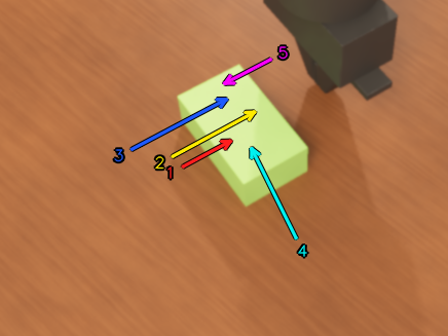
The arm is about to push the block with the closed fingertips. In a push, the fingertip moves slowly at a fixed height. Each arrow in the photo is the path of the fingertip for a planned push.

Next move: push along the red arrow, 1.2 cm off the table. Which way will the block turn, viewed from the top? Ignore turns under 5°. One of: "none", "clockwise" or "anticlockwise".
none
